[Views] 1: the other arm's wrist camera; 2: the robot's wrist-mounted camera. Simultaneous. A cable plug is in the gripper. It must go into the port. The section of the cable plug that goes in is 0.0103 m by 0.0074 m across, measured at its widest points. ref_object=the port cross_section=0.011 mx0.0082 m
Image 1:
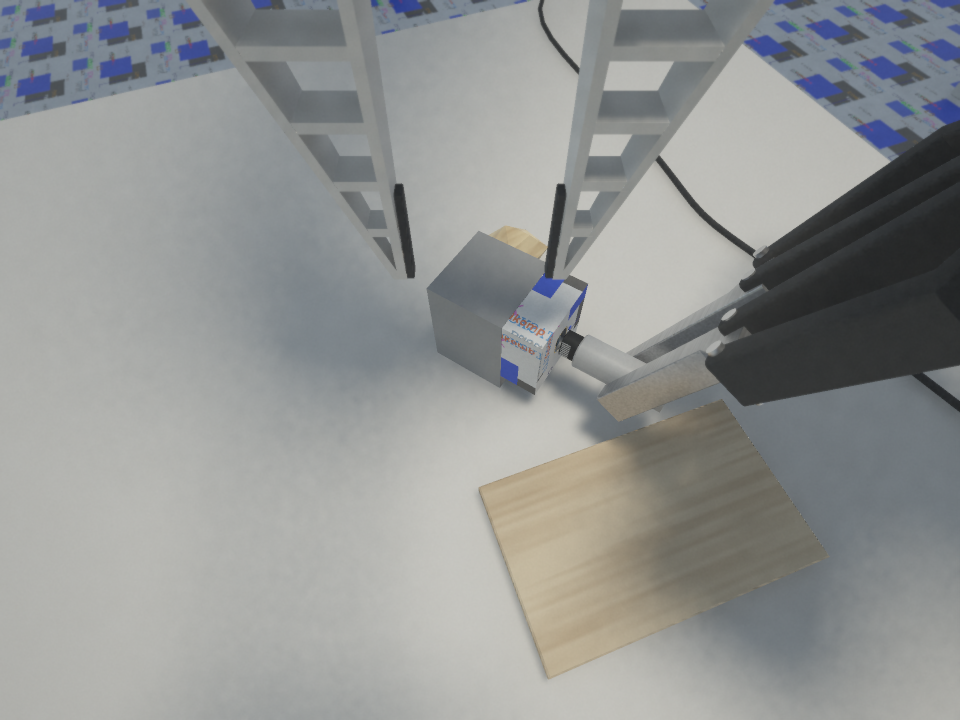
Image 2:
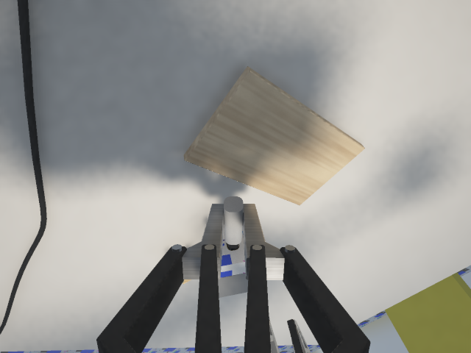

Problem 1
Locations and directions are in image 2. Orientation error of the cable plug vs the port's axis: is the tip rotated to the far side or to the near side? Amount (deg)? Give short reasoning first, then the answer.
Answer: Tip at (233, 242)
30 mm back along its center line: (233, 216)
If it were straight, that would be at (233, 216)
The difference has a component of 0.0 px to the near side
At about 1.25 px/mm, that's 0.0 / 1.25 = 0.0 mm
Its back end leans asin(0.0 / 30) = 0° that way
Answer: 0°
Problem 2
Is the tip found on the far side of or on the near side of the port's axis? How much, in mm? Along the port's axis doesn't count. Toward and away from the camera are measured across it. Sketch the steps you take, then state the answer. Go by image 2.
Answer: Image 2: tip at (233, 242), port at (232, 243)
Image 1: tip at (564, 341), port at (560, 340)
Let g be the gap along the axis, d the offset away from image 2's camera, and s the offset to the right in image 2
s ≈ 0.6 mm
In image 2 it looks 0.4 mm out along the axis: 0.54 g + 0.84 d = 0.4
In image 1 it looks 1.4 mm out along the axis: 0.98 g + 0.13 d - 0.13 s = 1.4
Solving: g = 1.6 mm, d = -0.5 mm
Answer: near side, 0.5 mm
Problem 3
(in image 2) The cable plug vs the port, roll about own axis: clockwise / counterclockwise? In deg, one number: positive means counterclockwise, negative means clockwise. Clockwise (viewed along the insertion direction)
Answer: -12
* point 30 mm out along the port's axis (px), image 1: (632, 377)
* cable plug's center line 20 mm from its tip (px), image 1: (611, 366)
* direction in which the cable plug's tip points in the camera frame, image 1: [-0.83, -0.47, 0.30]
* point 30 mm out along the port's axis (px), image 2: (232, 217)
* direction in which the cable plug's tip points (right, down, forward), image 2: [0.00, 0.71, 0.70]
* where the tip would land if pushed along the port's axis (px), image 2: (233, 243)
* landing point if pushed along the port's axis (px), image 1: (560, 339)
